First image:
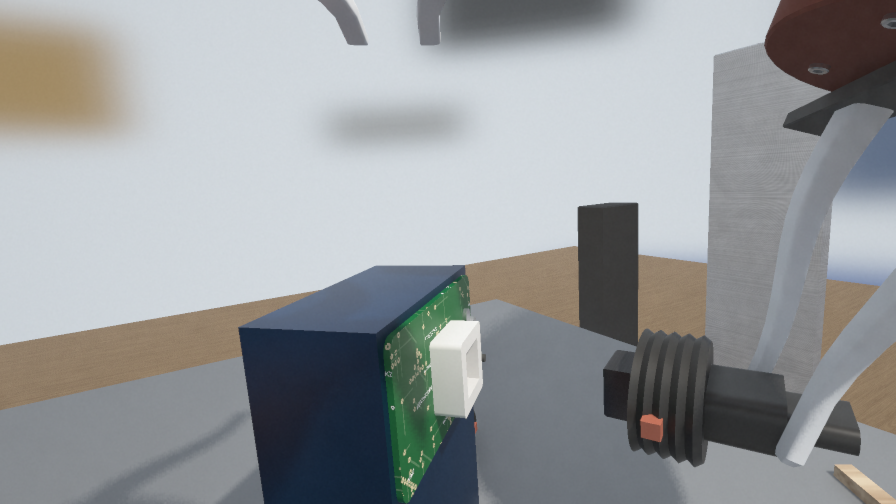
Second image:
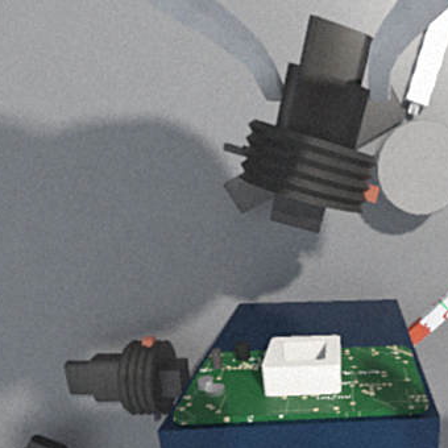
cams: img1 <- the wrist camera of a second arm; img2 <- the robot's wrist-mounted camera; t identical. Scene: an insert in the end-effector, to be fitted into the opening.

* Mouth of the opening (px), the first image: (472, 367)
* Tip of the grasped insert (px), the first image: (609, 381)
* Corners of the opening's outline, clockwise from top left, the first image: (477, 337), (479, 378), (468, 399), (465, 354)
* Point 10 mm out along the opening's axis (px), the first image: (500, 368)
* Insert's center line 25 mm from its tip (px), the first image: (696, 397)
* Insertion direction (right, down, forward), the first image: [-0.95, 0.01, 0.30]
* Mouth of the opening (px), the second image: (303, 350)
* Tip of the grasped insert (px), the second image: (296, 223)
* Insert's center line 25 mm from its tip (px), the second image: (313, 147)
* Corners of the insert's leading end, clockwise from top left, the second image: (276, 213), (318, 225), (318, 233), (270, 220)
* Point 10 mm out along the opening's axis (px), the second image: (302, 325)
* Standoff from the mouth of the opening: 46.2 mm
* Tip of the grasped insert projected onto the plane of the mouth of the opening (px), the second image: (304, 348)
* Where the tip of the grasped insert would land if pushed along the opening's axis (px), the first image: (473, 372)
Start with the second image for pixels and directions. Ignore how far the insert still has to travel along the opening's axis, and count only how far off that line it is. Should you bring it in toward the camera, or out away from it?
In toward the camera
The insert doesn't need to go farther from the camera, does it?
No, it doesn't.
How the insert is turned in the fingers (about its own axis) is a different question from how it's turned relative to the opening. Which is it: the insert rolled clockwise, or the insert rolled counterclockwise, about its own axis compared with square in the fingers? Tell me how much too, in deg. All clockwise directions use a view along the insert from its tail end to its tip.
6° counterclockwise
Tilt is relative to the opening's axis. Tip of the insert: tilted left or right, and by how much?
Left by 16°
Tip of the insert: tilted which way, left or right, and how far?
16° to the left
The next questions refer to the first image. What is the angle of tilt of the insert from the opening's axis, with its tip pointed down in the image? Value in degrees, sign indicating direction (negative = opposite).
-7
